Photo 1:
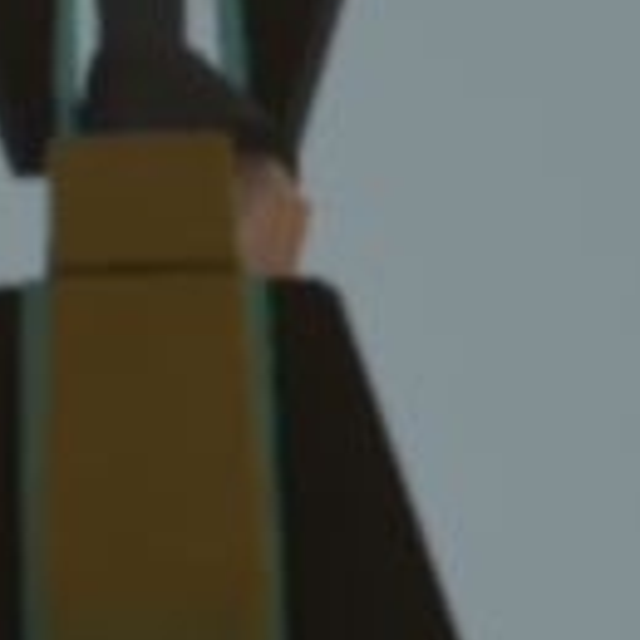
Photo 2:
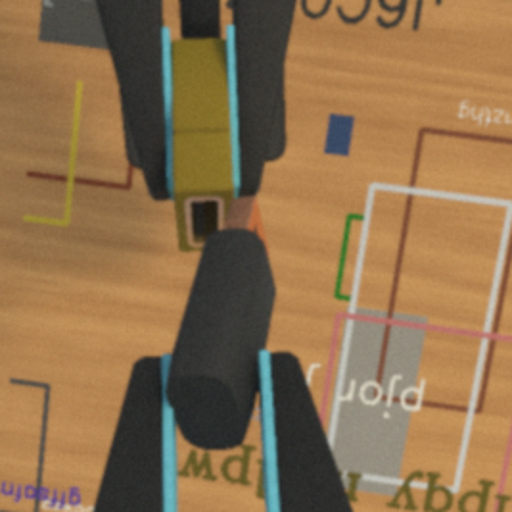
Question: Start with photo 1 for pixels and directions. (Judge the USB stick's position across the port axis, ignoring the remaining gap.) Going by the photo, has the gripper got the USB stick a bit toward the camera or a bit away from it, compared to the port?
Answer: A bit away from the camera, 8.5 mm.
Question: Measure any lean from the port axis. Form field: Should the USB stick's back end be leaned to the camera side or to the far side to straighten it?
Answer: The back end should be leaned 17° to the camera side.
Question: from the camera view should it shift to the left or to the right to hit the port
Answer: to the left
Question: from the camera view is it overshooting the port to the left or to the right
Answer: to the right
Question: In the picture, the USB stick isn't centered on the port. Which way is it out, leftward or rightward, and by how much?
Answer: Rightward, 7.6 mm
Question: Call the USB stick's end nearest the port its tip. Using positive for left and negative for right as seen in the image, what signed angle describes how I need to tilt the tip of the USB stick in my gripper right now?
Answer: 12°
